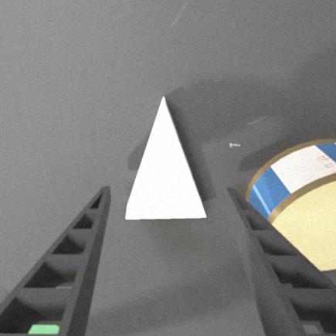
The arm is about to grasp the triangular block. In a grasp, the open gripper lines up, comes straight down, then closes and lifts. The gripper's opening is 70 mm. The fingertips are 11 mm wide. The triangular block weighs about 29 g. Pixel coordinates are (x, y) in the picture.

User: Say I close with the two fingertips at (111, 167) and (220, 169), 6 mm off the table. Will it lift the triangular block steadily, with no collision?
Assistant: Yes.
